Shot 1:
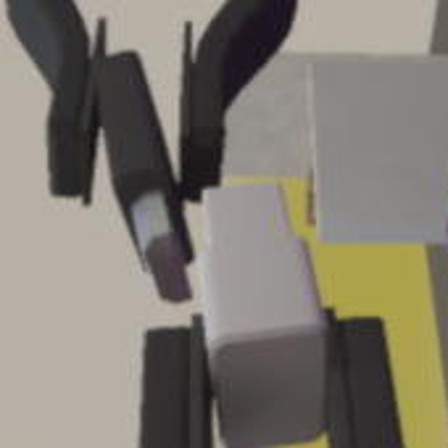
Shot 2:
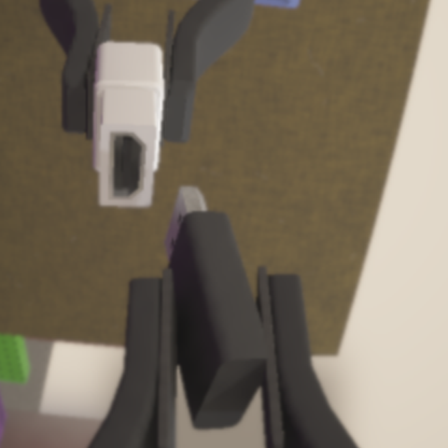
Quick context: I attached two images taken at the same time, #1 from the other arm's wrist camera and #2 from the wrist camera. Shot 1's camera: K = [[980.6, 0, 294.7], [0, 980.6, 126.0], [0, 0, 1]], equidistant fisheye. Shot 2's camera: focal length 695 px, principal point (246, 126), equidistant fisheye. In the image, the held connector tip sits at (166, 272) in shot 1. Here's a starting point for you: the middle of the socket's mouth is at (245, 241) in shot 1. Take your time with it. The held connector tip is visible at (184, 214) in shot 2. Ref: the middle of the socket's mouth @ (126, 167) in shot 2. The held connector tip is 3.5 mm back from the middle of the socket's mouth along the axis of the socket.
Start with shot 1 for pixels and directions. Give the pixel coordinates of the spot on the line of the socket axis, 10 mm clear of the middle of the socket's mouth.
(237, 187)
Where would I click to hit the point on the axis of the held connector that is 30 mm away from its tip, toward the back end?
(135, 132)
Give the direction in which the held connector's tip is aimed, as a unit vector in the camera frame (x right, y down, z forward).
[0.25, 0.61, -0.75]
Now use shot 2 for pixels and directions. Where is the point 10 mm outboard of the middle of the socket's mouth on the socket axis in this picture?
(127, 207)
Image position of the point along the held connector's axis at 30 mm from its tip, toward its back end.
(219, 353)
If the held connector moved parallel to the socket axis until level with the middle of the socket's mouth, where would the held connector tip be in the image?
(182, 201)
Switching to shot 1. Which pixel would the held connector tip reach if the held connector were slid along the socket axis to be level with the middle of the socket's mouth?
(168, 292)
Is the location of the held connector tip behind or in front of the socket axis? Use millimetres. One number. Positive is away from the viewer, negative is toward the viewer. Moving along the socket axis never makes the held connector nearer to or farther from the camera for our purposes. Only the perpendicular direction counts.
7.8
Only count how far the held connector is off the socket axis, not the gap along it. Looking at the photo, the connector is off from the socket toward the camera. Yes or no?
No
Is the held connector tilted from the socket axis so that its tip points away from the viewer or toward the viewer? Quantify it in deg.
0 degrees
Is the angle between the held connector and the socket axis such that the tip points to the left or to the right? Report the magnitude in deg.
right, 6 degrees
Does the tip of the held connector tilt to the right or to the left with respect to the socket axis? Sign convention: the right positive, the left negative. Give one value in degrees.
6
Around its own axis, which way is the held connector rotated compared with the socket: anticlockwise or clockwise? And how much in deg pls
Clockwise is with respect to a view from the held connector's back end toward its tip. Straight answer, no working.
clockwise, 8 degrees
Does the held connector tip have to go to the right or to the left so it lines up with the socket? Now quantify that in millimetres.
right, 10.6 mm
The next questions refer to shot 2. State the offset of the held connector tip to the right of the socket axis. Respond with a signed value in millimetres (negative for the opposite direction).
9.7
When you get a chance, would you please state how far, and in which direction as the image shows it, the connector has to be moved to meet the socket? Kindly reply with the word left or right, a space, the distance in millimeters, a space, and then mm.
left 9.7 mm
